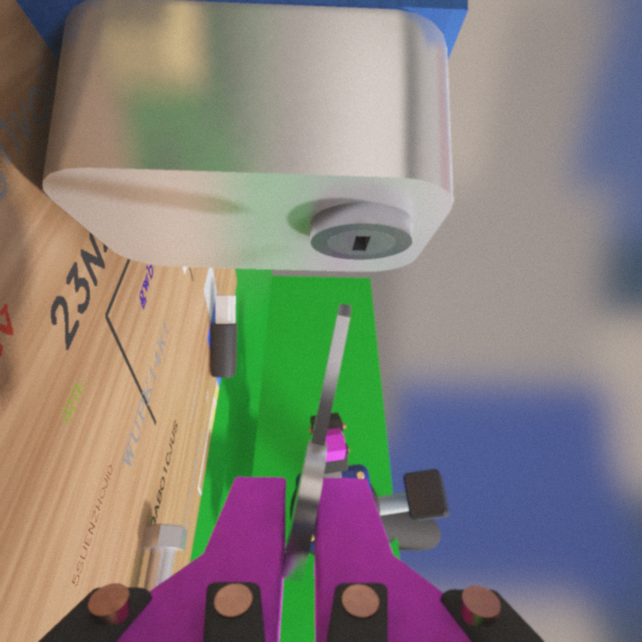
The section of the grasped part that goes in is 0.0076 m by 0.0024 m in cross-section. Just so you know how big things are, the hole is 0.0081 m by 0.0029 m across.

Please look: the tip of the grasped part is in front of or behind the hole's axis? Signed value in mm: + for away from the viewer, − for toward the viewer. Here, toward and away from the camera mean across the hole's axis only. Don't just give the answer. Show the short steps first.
Tip at [345, 305], hole at [361, 243]
Gap along the axis ≈ 12.8 mm
Pushed straight in, it lands at [345, 244]
Its miss has a component of 0.5 px away from the viewer
Scale that way ≈ 1.77 px/mm
Offset = 0.5 / 1.77 = 0.3 mm
=> 0.3

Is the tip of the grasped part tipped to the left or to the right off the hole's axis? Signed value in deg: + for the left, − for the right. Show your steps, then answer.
Tip at [345, 305]
30 mm back along its center line: [313, 461]
If it were straight, that would be at [344, 465]
The difference has a component of 30.4 px to the left
At about 5.45 px/mm, that's 30.4 / 5.45 = 5.6 mm
Its rear end leans asin(5.6 / 30) = 11° that way, so its tip points to the right
=> -11

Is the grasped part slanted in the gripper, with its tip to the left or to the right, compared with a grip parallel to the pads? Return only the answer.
right

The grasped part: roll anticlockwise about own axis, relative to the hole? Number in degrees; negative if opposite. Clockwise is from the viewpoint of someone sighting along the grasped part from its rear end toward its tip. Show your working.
Across its tip, its midline runs from [339, 304] to [351, 307]
Matched to the hole, that would run from [339, 304] to [351, 307]
So it's rolled about 0°
=> 0

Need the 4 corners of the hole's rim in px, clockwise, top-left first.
[355, 235], [370, 236], [365, 250], [351, 250]

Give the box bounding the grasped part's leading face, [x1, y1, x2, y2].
[338, 303, 351, 308]

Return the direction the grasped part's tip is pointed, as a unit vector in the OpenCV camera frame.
[0.20, -0.96, 0.21]

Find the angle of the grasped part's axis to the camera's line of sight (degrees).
76 degrees

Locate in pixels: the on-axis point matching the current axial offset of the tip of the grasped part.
[361, 305]
